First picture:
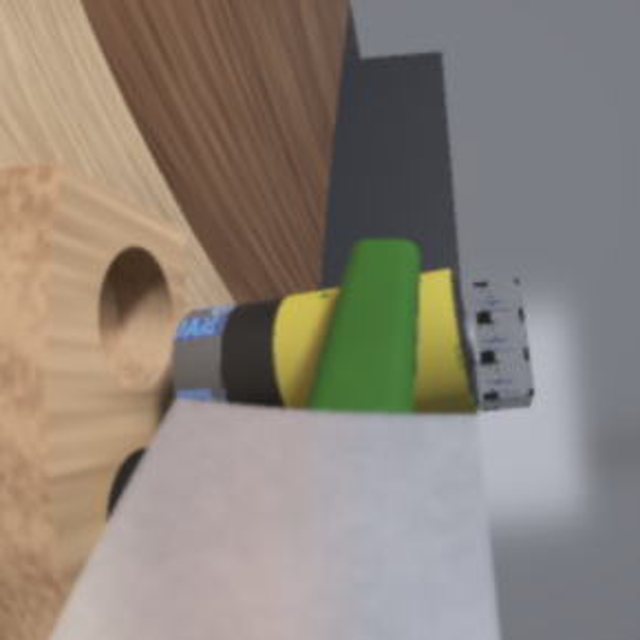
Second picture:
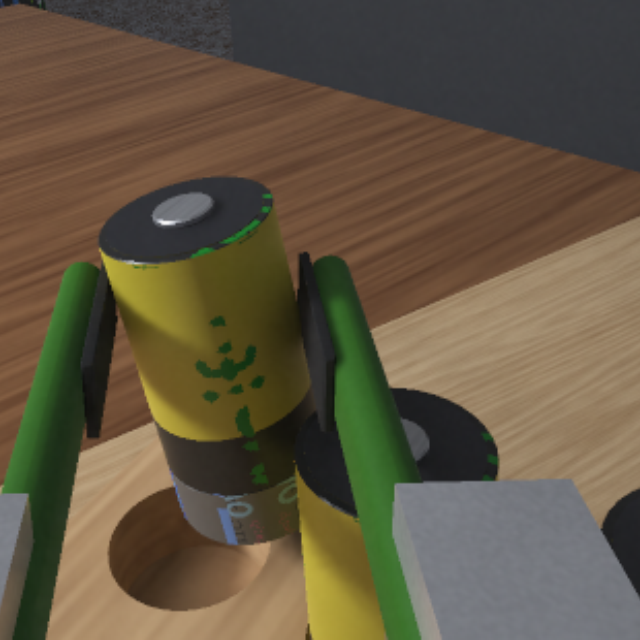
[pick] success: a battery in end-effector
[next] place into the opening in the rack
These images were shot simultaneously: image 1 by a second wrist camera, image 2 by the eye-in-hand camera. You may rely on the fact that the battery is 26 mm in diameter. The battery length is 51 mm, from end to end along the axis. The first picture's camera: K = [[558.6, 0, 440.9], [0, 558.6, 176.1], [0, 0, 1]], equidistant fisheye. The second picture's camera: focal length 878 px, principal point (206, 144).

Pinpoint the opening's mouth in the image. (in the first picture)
(139, 318)
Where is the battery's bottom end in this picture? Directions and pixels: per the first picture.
(207, 375)
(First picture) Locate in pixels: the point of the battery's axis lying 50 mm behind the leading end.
(467, 341)
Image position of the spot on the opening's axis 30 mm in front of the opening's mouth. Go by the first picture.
(286, 318)
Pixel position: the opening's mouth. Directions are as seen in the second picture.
(189, 541)
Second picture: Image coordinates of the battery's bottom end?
(257, 483)
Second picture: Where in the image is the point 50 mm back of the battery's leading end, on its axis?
(184, 214)
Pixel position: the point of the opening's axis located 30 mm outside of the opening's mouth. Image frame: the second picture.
(167, 393)
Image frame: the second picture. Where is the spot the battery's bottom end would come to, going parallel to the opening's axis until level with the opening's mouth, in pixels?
(263, 536)
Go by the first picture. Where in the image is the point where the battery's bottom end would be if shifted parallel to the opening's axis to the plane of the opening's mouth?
(158, 373)
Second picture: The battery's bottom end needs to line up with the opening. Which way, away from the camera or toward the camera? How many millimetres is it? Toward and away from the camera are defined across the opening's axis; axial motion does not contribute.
away, 1 mm
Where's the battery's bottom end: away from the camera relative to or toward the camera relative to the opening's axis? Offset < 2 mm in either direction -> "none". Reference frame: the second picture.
none
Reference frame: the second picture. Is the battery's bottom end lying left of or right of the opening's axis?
right
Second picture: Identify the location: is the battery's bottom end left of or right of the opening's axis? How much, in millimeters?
right, 13 mm
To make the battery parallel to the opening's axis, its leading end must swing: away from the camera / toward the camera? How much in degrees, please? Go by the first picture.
toward, 4°
